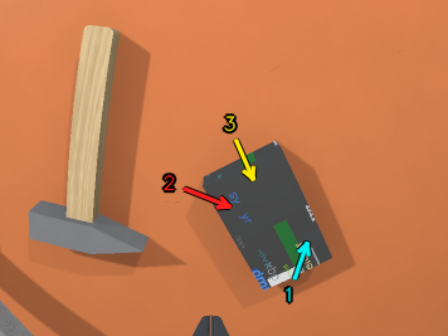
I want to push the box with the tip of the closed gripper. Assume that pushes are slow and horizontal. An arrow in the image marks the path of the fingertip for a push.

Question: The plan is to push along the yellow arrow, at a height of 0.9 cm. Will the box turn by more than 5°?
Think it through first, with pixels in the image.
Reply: The push goes from (236, 140) to (252, 178).
In the image, it goes mostly down.
The center of mass is at (270, 219).
The push's line passes through the center of mass.
Pushing down, through the center of mass, slides it with almost no turn.
Answer: No.
